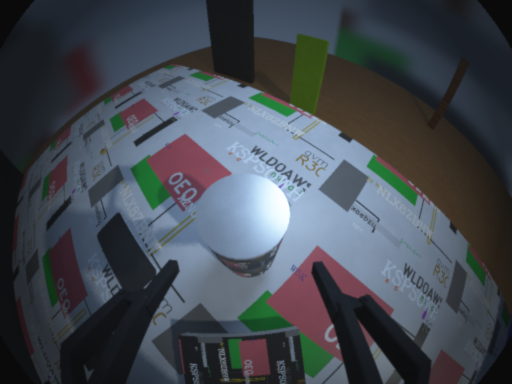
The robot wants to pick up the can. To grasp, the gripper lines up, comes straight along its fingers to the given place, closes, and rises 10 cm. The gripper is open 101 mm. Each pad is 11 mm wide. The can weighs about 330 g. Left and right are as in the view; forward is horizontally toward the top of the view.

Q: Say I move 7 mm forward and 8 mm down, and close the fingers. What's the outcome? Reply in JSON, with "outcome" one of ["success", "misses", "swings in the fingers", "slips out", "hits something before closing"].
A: {"outcome": "slips out"}
